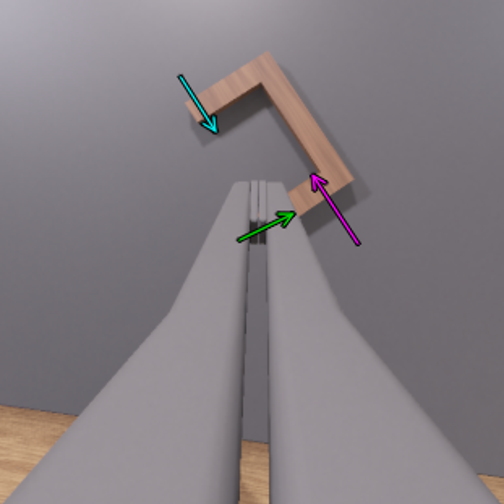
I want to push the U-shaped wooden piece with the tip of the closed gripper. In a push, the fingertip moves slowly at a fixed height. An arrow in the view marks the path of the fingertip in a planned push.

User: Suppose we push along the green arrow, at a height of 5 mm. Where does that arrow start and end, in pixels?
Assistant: From [239, 240] to [292, 214]

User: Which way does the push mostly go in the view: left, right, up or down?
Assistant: right

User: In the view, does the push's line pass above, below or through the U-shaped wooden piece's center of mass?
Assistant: Below it

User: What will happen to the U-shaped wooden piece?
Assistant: It slides, and turns counterclockwise by about 15° (seen from above).
